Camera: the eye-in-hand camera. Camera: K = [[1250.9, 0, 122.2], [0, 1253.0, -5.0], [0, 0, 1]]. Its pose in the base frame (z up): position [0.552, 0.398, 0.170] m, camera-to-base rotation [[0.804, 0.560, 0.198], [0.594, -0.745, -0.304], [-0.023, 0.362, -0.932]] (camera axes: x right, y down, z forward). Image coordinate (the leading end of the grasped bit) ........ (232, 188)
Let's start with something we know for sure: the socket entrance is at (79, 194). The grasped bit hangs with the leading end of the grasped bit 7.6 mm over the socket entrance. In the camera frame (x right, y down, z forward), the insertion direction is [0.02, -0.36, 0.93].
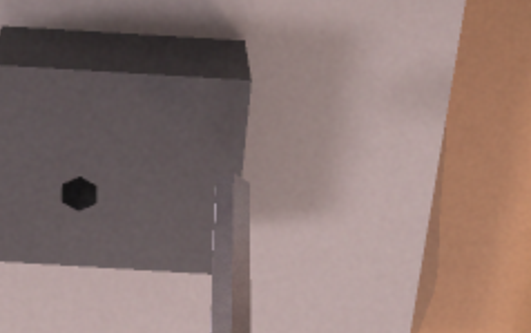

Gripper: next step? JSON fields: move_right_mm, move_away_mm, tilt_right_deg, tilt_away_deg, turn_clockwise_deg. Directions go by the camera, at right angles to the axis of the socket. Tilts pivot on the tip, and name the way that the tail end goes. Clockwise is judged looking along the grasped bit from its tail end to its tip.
{"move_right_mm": -19.4, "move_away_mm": 5.3, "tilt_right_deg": 4, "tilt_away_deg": -1, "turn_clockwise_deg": 0}

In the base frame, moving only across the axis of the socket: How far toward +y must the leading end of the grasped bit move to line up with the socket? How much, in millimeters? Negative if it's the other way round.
-15.9

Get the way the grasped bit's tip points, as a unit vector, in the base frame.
[0.05, 0.05, -1.00]

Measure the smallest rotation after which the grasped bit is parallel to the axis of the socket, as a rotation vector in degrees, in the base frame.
[-3, 3, 0]

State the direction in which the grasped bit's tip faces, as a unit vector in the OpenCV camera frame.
[0.09, -0.37, 0.92]

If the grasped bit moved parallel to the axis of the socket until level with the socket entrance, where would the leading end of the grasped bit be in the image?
(228, 158)

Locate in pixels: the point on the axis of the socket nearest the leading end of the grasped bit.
(75, 224)

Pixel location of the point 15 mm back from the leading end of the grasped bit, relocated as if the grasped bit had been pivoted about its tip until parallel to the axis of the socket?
(240, 256)
